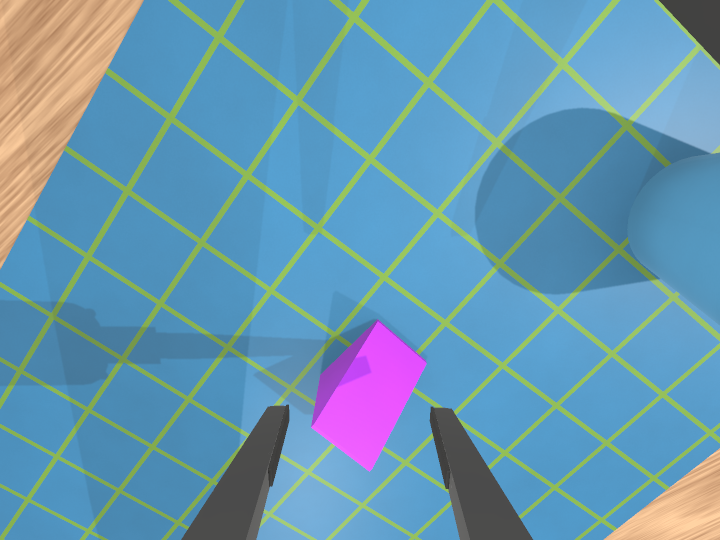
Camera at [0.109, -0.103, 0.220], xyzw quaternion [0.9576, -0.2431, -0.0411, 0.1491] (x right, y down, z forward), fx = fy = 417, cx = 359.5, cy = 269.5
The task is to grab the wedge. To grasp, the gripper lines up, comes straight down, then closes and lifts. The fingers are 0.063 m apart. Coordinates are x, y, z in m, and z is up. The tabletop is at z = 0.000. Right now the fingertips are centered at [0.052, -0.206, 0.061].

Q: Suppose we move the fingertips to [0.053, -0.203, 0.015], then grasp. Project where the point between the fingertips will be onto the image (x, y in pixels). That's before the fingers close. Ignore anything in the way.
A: [360, 355]

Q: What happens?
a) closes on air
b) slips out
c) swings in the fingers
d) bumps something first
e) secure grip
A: b
